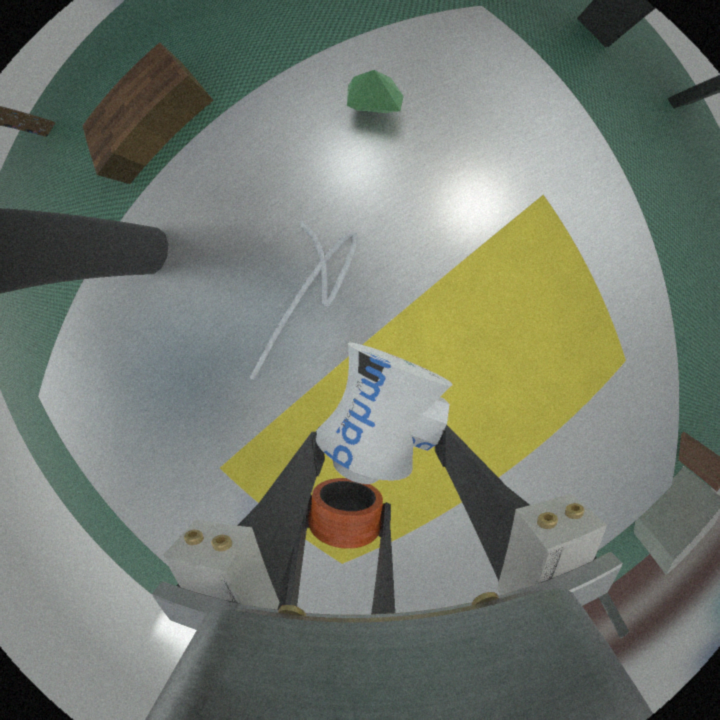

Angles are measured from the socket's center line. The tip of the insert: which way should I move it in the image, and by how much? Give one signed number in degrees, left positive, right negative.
-14.7°
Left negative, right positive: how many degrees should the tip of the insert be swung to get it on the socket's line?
14.7°
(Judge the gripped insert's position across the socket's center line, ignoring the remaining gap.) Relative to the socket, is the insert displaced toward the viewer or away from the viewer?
Away from the viewer
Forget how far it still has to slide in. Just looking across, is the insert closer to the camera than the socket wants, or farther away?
farther away
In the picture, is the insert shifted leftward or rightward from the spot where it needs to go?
It's shifted rightward.
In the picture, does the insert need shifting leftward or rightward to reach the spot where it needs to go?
It needs shifting leftward.
